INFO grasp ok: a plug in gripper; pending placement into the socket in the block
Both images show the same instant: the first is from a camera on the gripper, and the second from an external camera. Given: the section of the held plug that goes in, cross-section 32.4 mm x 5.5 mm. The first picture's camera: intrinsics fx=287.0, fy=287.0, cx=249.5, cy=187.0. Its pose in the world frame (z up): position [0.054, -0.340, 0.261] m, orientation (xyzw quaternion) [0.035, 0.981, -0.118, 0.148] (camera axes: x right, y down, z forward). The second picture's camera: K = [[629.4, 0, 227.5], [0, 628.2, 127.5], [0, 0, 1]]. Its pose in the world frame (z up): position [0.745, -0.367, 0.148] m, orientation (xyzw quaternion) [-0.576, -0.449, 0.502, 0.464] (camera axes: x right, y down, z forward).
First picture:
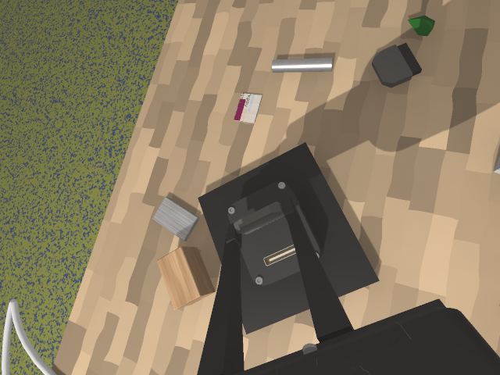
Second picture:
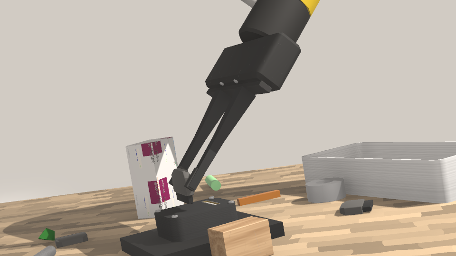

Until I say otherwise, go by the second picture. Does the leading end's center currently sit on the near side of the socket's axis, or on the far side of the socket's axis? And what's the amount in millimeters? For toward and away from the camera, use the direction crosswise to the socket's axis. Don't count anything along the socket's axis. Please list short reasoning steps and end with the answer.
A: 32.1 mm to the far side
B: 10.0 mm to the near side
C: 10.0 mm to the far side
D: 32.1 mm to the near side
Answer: Leading end at [185, 201], socket at [210, 202]
Gap along the axis ≈ 7.6 mm
Pushed straight in, it lands at [186, 208]
Its miss has a component of 1.7 px to the near side
Scale that way ≈ 0.17 px/mm
Offset = 1.7 / 0.17 = 10.0 mm
Answer: B
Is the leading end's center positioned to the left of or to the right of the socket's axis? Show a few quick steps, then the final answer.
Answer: Leading end at [185, 201], socket at [210, 202]
Gap along the axis ≈ 7.6 mm
Pushed straight in, it lands at [186, 208]
Its miss has a component of 25.0 px left
Scale that way ≈ 0.97 px/mm
Offset = 25.0 / 0.97 = 25.8 mm
Answer: left
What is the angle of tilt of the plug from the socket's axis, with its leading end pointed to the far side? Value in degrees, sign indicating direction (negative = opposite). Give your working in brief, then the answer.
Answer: If it were straight, the plug would be seen about 80° from end-on
It's seen about 77° from end-on
Its back end leans 80 - 77 = 3° to the near side, so its leading end points to the far side
Answer: 3
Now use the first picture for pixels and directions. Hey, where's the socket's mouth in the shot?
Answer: [283, 253]
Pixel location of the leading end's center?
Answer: [268, 220]
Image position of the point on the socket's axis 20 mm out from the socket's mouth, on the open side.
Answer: [278, 253]
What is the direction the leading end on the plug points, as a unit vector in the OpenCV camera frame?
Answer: [0.35, 0.19, 0.92]
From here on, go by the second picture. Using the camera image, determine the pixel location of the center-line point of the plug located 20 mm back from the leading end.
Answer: [182, 182]
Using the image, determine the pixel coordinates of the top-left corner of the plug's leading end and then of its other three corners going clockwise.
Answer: [176, 199], [181, 198], [193, 203], [188, 204]
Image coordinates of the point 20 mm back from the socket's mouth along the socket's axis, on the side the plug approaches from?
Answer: [207, 183]
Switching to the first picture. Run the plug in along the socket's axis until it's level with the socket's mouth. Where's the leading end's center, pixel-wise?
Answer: [270, 221]
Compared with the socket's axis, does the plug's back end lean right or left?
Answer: left
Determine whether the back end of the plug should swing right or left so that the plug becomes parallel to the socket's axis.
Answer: right
